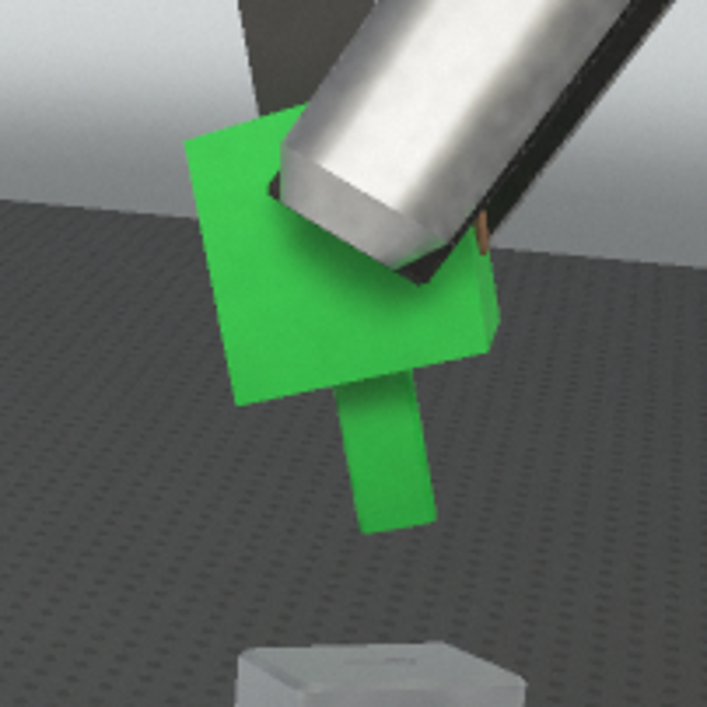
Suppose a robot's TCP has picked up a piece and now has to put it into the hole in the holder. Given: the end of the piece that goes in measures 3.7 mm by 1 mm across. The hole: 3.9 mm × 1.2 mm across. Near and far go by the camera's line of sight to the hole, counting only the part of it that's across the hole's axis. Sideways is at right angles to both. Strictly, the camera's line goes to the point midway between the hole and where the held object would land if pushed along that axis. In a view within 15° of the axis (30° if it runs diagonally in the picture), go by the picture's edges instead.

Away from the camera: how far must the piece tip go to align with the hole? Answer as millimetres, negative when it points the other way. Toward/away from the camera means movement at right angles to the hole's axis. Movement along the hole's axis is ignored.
-1.2
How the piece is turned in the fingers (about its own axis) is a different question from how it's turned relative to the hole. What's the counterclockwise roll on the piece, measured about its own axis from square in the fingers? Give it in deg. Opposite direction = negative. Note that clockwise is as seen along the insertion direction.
-2
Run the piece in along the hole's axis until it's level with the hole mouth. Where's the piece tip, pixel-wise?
(385, 657)
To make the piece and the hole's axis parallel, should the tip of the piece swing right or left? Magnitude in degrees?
14° left
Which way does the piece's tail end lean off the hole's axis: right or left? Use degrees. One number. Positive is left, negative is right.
+14
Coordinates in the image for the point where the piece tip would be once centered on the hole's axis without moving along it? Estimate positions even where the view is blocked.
(389, 529)
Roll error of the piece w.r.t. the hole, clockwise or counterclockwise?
clockwise
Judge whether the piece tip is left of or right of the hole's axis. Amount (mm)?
0.4 mm right
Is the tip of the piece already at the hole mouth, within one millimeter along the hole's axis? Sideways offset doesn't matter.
no
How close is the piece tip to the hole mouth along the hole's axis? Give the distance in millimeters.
7.0 mm
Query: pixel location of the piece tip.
(398, 526)
